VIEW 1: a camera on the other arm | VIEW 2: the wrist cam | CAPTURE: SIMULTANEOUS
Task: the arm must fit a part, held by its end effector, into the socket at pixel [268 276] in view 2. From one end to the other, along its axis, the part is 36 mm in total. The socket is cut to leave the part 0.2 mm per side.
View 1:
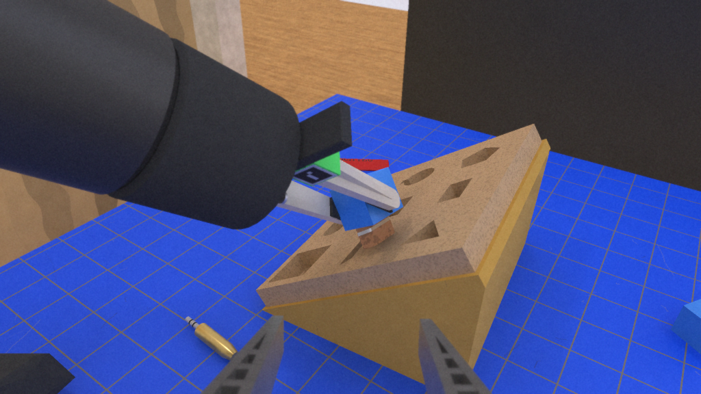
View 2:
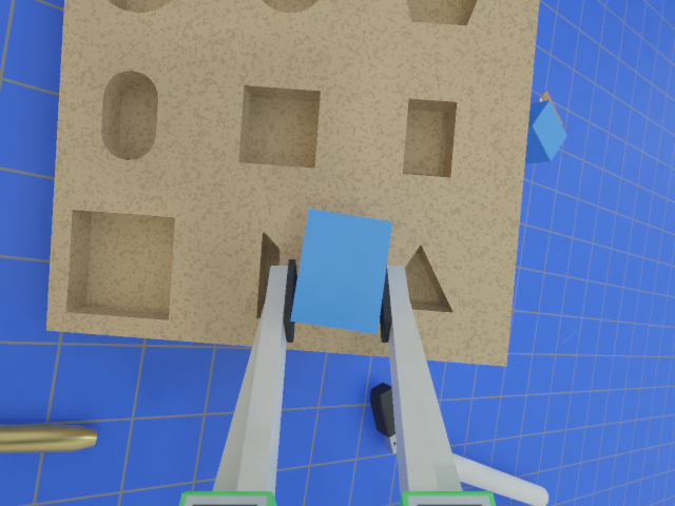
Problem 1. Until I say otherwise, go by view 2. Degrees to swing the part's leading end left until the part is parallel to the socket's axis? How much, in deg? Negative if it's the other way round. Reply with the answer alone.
-3

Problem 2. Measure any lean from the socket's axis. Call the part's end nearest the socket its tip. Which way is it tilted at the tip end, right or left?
left

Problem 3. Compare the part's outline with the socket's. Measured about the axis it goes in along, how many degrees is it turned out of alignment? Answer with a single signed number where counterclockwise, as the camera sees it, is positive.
-4 degrees

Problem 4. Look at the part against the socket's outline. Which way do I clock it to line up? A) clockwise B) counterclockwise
B

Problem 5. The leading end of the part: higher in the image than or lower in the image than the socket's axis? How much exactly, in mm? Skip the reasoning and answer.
lower, 1.9 mm

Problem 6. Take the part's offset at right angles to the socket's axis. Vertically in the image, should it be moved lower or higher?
Higher

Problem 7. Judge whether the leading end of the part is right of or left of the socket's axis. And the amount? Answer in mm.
right, 22.3 mm

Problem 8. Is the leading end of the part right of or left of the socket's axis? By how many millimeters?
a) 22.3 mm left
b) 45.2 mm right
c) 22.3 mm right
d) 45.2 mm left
c

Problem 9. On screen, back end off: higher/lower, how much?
Higher, 11°

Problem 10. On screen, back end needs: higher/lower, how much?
Lower, 11°

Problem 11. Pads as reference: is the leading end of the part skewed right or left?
left
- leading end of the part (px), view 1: (382, 239)
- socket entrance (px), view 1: (355, 250)
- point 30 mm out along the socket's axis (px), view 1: (329, 207)
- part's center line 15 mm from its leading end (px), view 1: (372, 214)
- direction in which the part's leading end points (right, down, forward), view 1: [0.36, 0.93, 0.10]
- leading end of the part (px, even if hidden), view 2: (336, 283)
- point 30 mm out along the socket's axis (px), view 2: (251, 286)
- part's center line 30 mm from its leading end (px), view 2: (341, 273)
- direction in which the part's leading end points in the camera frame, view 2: [-0.04, 0.15, 0.99]
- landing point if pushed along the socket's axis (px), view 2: (336, 282)
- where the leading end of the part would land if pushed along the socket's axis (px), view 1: (384, 243)
